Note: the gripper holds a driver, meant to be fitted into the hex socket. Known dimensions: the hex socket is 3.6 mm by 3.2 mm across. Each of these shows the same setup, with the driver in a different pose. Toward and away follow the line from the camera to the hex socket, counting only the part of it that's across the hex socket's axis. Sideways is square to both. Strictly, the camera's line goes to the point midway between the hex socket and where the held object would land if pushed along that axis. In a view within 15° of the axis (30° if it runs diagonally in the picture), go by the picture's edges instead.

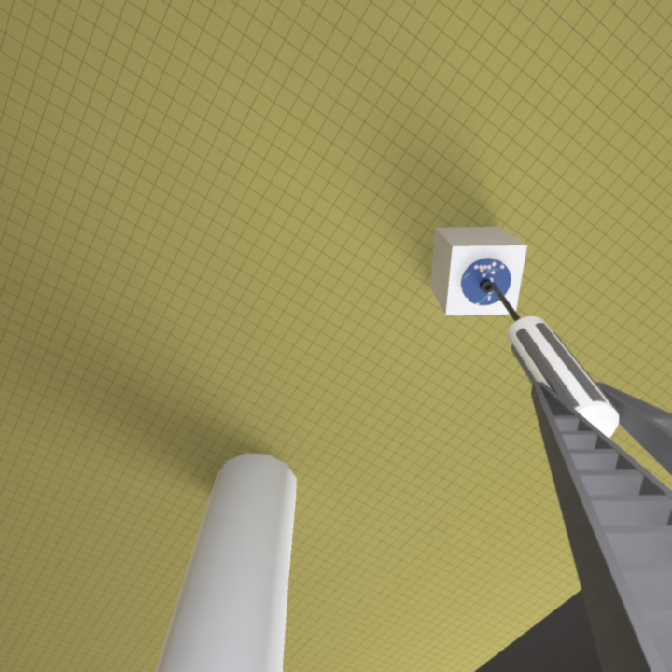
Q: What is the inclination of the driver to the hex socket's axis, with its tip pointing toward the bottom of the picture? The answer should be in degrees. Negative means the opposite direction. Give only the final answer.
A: -6
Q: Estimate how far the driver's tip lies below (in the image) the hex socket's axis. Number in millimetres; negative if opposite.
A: -3.9
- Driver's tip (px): [492, 283]
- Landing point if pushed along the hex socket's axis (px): [489, 280]
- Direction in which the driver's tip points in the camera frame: [-0.01, -0.53, 0.85]
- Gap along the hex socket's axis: 5.5 mm

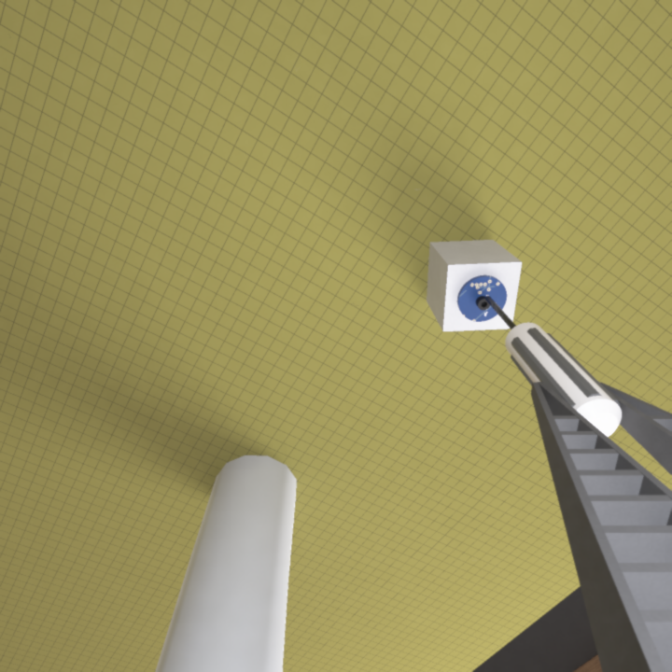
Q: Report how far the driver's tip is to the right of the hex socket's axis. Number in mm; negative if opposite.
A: 0.2
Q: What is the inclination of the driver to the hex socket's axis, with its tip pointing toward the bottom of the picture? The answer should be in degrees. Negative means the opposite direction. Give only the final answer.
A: 0
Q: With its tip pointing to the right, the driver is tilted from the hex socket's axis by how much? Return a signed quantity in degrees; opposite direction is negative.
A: 0
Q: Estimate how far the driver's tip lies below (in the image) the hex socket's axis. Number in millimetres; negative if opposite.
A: -5.1
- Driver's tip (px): [487, 297]
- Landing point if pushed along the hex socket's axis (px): [485, 295]
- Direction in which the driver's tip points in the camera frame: [-0.03, -0.45, 0.89]
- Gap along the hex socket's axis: 2.8 mm

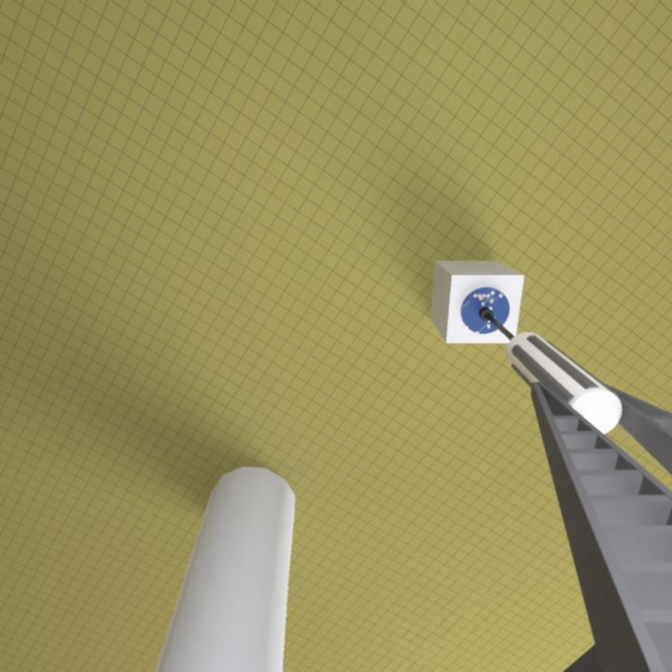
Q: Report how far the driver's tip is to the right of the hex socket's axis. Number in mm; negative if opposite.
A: 0.0
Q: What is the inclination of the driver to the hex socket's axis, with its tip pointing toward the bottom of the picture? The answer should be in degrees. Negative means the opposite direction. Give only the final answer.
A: 0
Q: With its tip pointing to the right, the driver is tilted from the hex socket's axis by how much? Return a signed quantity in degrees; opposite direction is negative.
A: 0
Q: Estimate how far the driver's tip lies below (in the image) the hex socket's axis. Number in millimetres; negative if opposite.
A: 0.0
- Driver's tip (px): [489, 317]
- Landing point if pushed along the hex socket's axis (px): [487, 315]
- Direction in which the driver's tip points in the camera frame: [0.00, -0.33, 0.94]
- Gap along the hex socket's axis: 3.8 mm

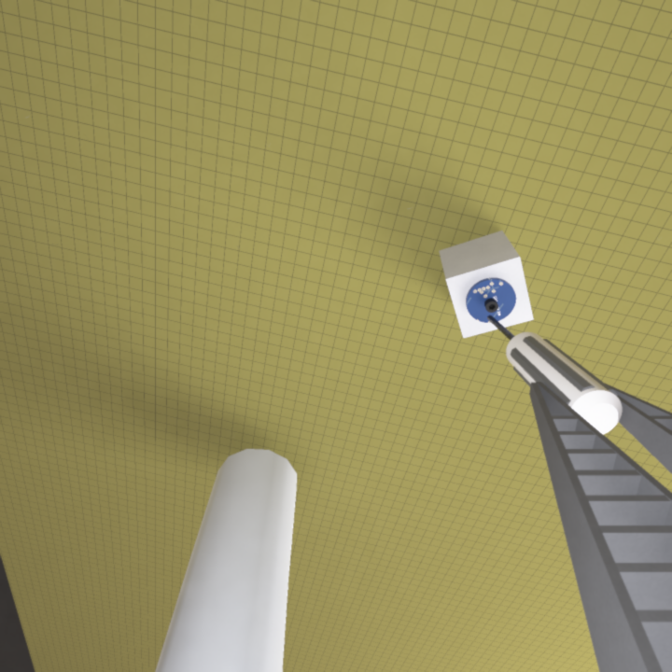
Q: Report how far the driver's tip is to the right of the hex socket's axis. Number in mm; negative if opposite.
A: -3.2
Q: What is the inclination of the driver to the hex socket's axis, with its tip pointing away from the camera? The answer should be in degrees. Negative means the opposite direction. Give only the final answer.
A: 7
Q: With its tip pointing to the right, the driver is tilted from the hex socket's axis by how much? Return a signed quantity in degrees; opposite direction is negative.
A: -11
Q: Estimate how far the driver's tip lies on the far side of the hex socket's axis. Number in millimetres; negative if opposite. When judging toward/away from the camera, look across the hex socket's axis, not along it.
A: 2.4
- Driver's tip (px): [489, 317]
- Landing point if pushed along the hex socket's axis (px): [487, 312]
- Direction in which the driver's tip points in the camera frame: [0.00, -0.33, 0.94]
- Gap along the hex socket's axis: 5.6 mm

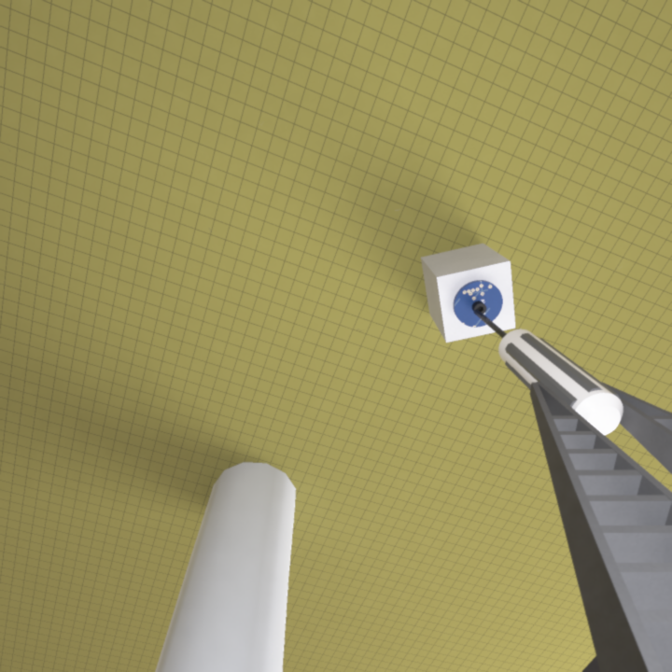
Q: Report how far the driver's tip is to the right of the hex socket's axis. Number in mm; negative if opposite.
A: -2.8
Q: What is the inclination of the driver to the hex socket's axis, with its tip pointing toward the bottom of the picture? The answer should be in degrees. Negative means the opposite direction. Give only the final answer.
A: 2
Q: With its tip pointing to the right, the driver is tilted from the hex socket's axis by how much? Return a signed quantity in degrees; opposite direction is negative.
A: -4
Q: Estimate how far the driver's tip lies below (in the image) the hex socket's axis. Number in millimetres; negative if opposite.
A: 0.5
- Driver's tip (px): [476, 311]
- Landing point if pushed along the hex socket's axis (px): [475, 310]
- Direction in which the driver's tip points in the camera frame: [-0.08, -0.37, 0.93]
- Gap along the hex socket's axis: 1.8 mm

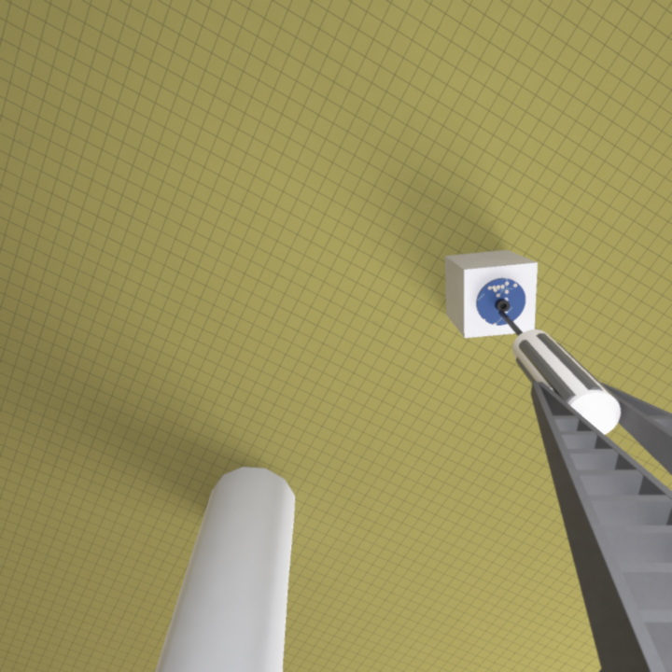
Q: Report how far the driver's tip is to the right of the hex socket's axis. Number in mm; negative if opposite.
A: -2.5
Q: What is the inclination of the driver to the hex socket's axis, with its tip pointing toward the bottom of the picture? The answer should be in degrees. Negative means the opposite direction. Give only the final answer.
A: -2
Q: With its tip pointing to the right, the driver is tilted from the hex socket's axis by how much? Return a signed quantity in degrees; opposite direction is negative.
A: 3
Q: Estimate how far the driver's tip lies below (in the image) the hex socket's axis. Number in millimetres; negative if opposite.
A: 2.1
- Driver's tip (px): [500, 312]
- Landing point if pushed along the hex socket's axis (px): [498, 310]
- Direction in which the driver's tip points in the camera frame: [0.06, -0.36, 0.93]
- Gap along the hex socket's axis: 3.7 mm

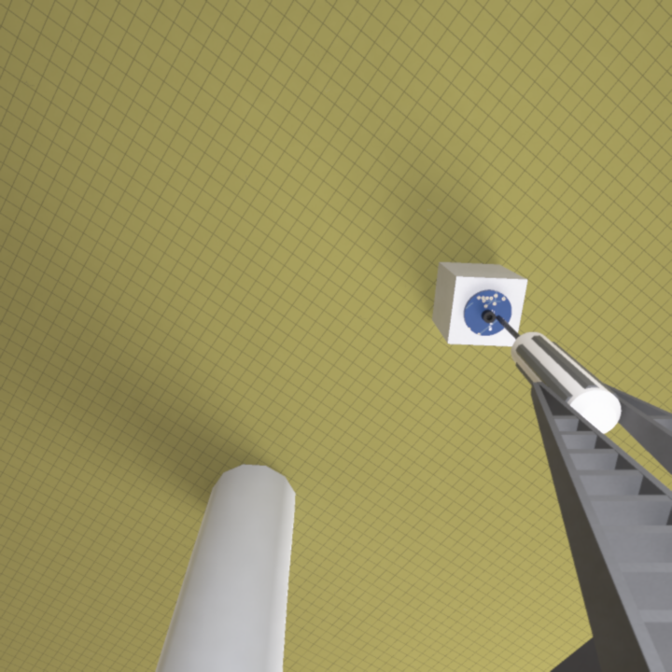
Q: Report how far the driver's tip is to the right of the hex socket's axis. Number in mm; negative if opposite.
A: 2.4
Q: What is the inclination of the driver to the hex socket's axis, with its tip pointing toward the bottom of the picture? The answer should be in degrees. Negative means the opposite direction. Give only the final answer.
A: 0
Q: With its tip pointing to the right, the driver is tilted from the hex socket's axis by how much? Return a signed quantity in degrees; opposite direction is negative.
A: 3
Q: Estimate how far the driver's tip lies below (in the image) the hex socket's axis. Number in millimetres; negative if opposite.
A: -2.1
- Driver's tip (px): [498, 317]
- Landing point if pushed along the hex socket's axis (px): [494, 314]
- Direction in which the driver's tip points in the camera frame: [0.05, -0.33, 0.94]
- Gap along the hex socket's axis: 6.4 mm

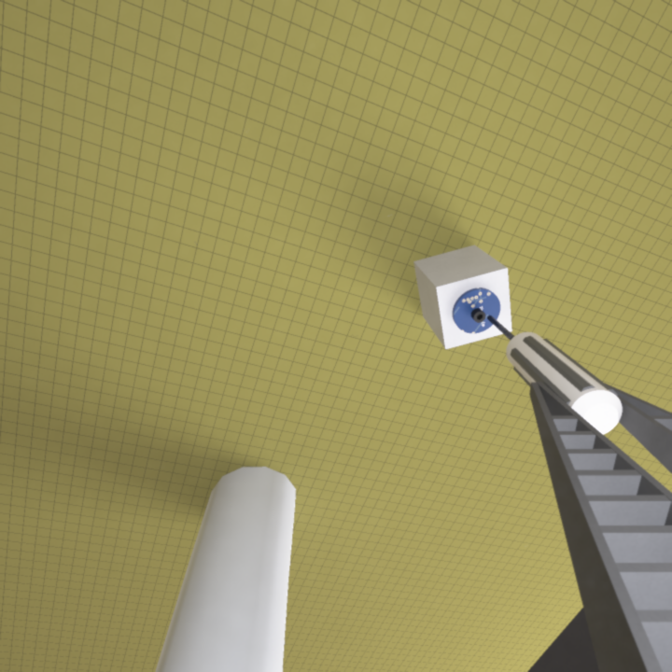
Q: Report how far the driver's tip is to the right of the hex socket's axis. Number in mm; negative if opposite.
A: 3.6
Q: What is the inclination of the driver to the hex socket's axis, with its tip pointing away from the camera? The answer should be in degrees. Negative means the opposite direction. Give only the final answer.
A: 10
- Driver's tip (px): [489, 317]
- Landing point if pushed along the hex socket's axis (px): [487, 315]
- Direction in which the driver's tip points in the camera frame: [0.00, -0.33, 0.94]
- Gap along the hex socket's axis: 2.3 mm
